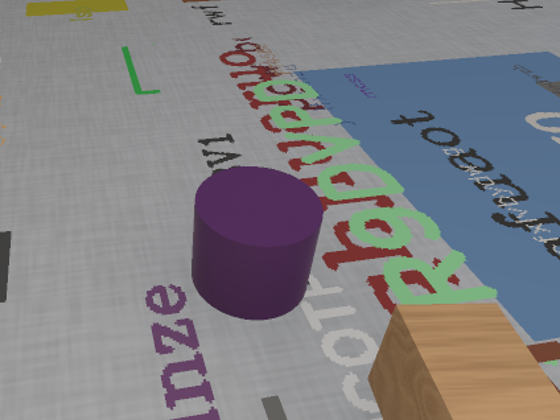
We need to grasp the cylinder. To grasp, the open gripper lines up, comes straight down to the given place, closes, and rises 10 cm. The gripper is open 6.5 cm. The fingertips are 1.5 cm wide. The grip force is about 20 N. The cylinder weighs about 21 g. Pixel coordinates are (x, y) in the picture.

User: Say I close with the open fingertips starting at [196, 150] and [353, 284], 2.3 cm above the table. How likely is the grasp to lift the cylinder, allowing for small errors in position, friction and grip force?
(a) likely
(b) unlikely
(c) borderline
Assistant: a
